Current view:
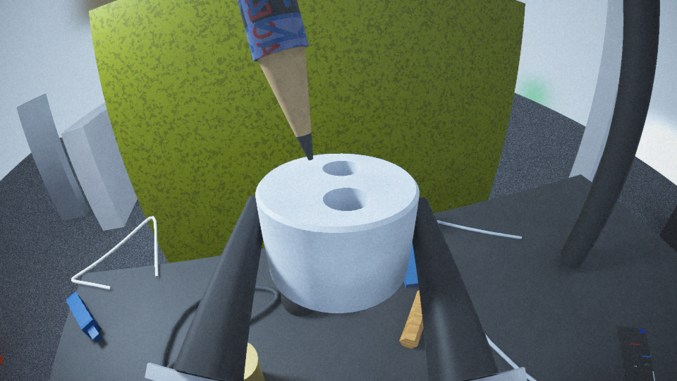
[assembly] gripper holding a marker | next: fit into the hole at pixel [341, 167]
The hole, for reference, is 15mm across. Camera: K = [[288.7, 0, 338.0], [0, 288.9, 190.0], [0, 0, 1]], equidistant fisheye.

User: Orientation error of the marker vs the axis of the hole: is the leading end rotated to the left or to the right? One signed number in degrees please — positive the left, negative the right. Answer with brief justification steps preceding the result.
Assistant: Leading end at [310, 159]
30 mm back along its center line: [276, 36]
If it were straight, that would be at [305, 30]
The difference has a component of 30.1 px to the left
At about 4.59 px/mm, that's 30.1 / 4.59 = 6.6 mm
Its rear end leans asin(6.6 / 30) = 13° that way, so its leading end points to the right
Final answer: -13

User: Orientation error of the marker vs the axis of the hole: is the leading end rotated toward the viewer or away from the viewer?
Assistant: Toward

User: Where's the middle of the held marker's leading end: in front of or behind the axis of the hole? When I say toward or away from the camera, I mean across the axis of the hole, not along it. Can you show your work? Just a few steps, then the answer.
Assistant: Leading end at [310, 159], hole at [341, 167]
Gap along the axis ≈ 19.5 mm
Pushed straight in, it lands at [314, 226]
Its miss has a component of 56.3 px toward the viewer
Scale that way ≈ 1.43 px/mm
Offset = 56.3 / 1.43 = 39.4 mm
Final answer: In front

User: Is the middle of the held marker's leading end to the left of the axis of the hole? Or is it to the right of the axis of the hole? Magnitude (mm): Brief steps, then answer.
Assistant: Leading end at [310, 159], hole at [341, 167]
Gap along the axis ≈ 19.5 mm
Pushed straight in, it lands at [314, 226]
Its miss has a component of 27.3 px to the left
Scale that way ≈ 3.03 px/mm
Offset = 27.3 / 3.03 = 9.0 mm
Final answer: Left, 9.0 mm
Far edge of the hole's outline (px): [340, 160]
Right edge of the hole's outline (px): [360, 167]
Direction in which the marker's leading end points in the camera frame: [0.23, 0.88, 0.41]
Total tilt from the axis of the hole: 13°
